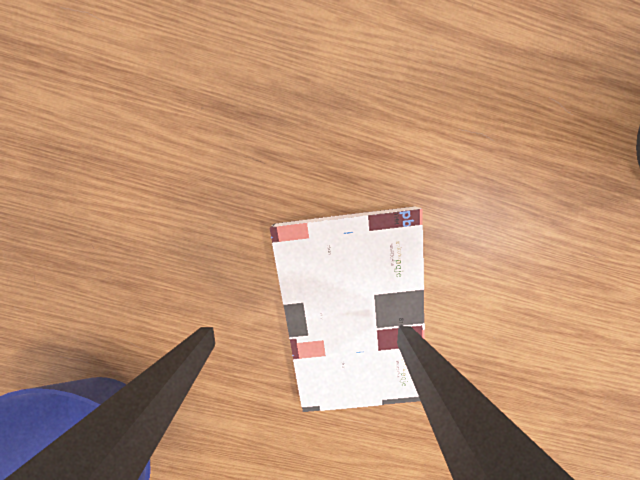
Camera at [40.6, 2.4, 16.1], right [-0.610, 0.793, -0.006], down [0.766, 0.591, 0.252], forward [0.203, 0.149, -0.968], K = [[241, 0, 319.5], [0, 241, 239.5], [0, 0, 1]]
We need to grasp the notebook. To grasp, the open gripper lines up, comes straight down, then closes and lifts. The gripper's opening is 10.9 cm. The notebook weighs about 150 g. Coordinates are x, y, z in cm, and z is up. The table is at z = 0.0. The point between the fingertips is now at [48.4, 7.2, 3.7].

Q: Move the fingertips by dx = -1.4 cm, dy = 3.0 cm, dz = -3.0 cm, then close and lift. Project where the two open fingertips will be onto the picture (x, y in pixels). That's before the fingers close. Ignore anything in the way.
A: [278, 318] and [429, 317]

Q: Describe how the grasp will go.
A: It's held firmly, and lifts cleanly.
